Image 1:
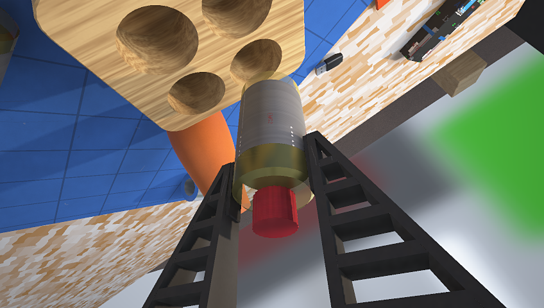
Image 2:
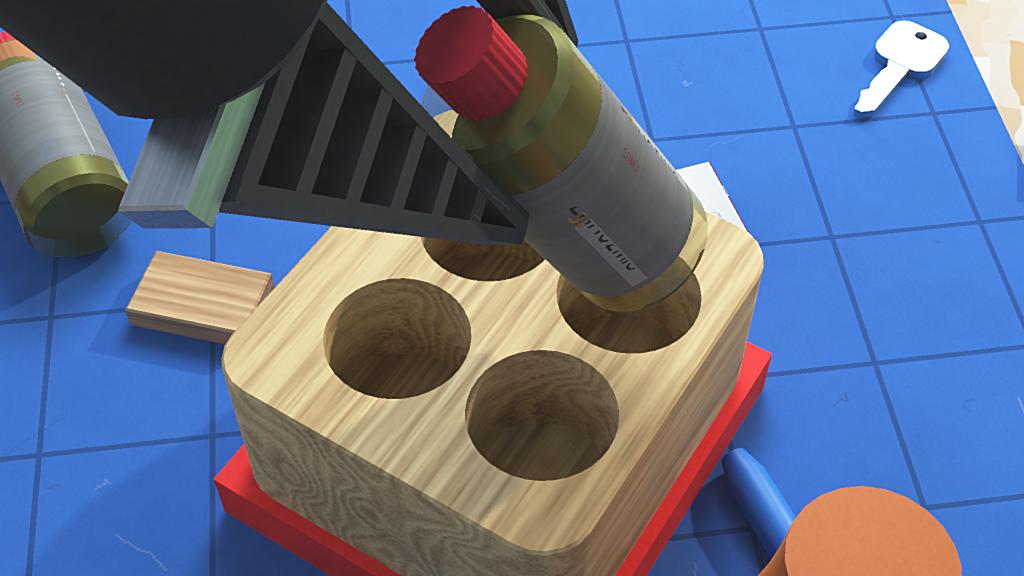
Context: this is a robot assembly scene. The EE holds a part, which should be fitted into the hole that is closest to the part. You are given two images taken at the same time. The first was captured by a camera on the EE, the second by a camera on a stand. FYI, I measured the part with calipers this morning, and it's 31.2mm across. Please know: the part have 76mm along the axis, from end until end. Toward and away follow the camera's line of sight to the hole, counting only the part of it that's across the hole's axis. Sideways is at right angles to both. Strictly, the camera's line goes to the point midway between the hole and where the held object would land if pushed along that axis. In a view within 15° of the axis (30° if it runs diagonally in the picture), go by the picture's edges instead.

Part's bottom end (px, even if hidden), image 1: (270, 95)
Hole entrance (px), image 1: (256, 64)
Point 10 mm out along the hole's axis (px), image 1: (264, 77)
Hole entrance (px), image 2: (628, 294)
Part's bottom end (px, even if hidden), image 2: (642, 248)
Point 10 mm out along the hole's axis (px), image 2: (631, 266)
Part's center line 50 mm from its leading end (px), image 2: (526, 123)
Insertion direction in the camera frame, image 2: [0.00, 0.60, 0.80]
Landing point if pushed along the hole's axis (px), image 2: (635, 306)
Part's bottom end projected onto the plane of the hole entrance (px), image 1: (254, 69)
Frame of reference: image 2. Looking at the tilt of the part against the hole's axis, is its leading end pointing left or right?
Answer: Right
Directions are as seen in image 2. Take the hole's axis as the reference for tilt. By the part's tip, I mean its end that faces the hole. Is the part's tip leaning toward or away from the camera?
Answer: It's leaning away from the camera.
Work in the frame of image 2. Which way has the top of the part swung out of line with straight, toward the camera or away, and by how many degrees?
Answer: Toward the camera, 12°
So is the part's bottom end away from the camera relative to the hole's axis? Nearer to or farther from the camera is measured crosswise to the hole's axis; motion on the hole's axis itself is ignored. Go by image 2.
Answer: No
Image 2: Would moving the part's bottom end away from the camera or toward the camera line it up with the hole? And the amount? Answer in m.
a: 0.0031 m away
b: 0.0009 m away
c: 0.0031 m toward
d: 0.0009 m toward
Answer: a
